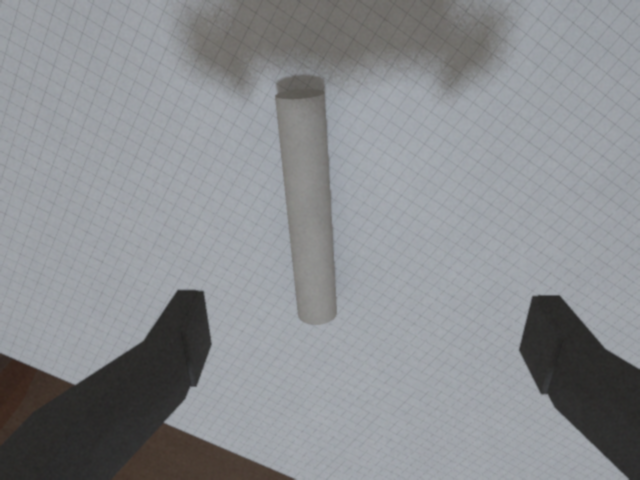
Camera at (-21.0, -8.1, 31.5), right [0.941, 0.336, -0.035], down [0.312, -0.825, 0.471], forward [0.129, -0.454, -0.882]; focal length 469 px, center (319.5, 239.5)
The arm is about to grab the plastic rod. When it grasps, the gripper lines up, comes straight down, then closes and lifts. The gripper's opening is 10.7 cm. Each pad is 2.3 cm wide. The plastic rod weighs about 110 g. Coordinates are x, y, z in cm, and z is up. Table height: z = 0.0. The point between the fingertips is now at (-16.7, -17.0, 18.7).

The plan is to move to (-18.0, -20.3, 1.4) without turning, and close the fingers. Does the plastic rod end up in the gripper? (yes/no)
yes
